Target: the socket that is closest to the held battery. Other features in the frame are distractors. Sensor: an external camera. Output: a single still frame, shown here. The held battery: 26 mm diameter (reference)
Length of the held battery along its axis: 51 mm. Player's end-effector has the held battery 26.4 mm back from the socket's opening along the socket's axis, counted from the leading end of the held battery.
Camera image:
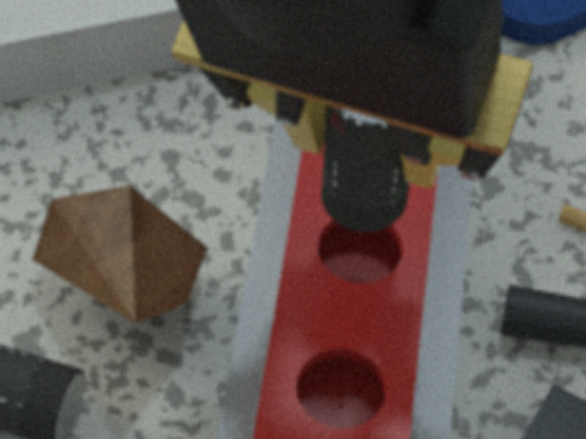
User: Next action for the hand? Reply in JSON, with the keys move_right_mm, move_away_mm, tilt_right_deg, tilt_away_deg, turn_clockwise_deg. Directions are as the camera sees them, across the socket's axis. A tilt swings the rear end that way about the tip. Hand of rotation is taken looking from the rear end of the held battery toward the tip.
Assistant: {"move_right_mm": 0.2, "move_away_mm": -0.1, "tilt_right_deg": 0, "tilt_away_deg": 0, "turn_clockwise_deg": 0}
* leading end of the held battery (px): (364, 197)
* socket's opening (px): (360, 247)
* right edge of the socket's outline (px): (402, 251)
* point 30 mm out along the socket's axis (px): (365, 190)
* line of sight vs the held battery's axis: 36°
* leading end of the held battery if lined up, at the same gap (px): (364, 197)
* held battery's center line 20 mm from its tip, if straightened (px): (368, 156)
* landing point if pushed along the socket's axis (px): (359, 247)
